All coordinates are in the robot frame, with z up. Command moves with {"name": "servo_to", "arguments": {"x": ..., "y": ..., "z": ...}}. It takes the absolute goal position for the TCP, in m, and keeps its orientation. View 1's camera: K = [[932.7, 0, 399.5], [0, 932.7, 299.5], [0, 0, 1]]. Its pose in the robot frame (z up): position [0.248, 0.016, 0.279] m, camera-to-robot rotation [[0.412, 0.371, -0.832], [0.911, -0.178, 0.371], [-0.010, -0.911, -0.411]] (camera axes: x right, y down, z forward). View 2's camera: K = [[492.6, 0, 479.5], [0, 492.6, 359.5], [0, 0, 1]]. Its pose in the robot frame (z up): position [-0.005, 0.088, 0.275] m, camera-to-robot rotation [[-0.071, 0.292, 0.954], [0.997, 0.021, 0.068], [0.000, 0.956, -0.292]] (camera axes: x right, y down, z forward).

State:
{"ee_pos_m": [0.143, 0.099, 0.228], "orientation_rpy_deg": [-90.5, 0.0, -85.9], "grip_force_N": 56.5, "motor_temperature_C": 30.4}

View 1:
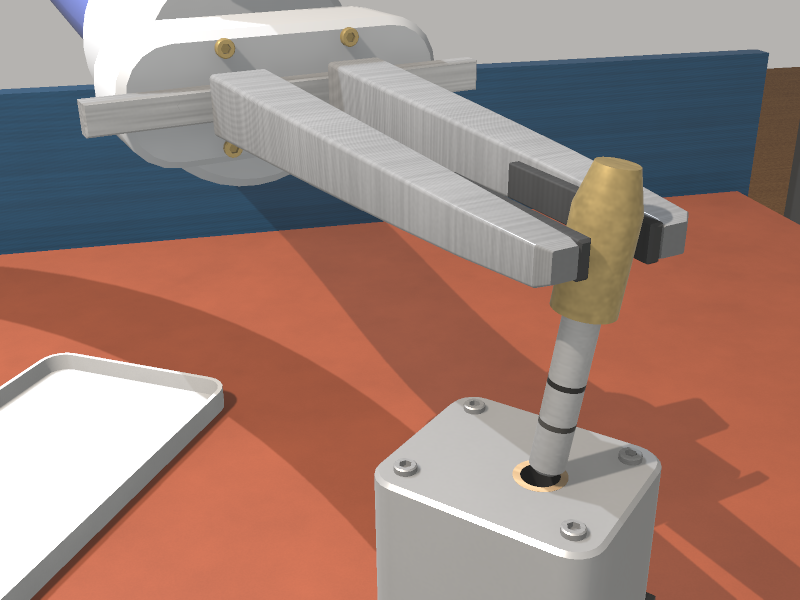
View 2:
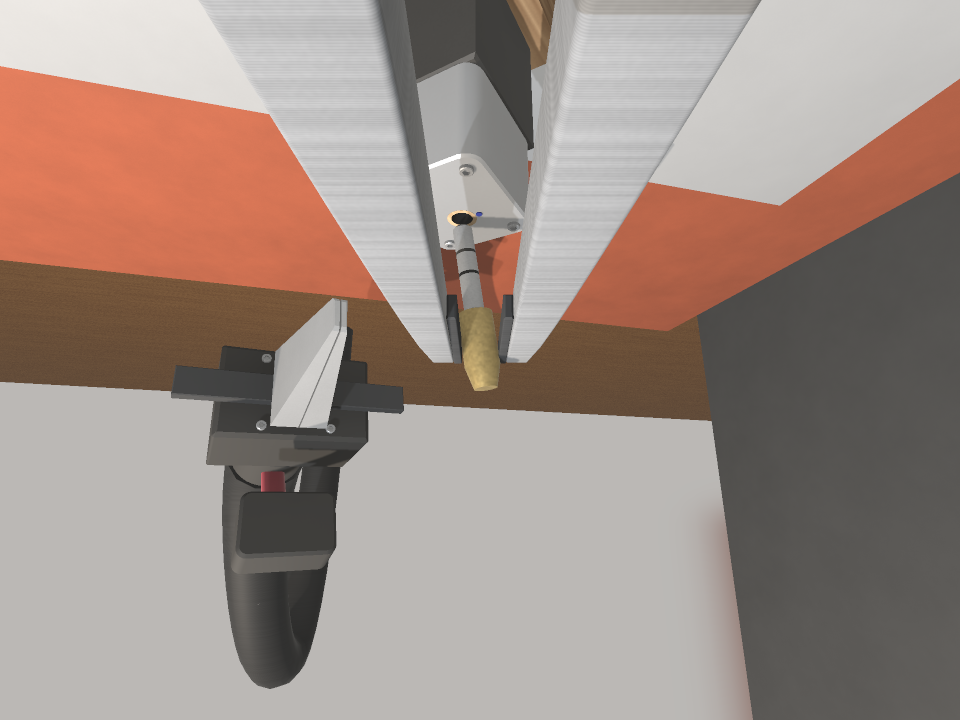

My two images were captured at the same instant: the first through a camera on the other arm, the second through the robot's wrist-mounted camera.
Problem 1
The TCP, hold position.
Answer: {"name": "servo_to", "arguments": {"x": 0.143, "y": 0.099, "z": 0.228}}
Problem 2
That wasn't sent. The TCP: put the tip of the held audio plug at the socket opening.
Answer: {"name": "servo_to", "arguments": {"x": 0.141, "y": 0.099, "z": 0.226}}
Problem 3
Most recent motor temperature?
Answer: 30.4 C
